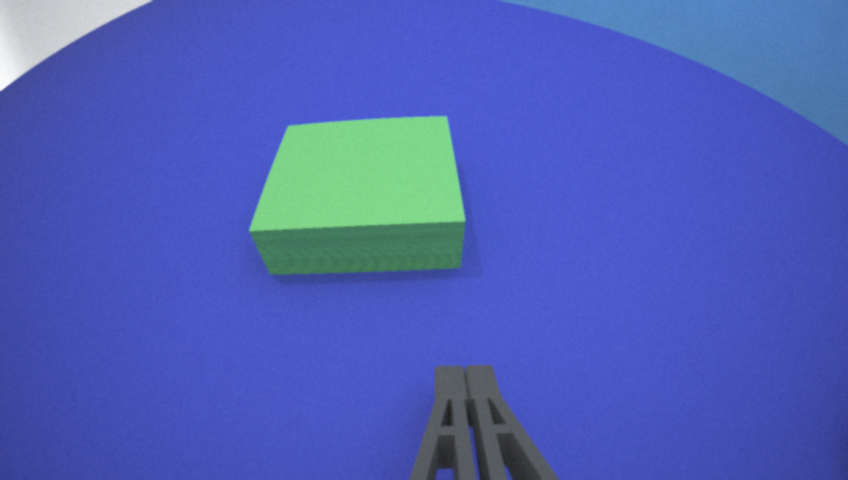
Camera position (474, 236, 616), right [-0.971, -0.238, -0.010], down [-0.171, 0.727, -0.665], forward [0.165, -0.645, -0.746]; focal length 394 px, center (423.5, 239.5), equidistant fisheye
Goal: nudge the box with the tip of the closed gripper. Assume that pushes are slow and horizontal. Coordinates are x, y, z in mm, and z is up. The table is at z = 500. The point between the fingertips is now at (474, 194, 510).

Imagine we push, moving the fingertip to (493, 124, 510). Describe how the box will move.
It slides, and turns counterclockwise by about 20° (seen from above).

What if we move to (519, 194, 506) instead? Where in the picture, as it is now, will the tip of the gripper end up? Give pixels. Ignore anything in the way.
(318, 350)

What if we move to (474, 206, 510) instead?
(454, 419)

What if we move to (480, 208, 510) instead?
(429, 421)

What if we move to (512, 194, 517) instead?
(332, 339)

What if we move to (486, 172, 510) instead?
(439, 309)

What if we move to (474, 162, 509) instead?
(481, 291)
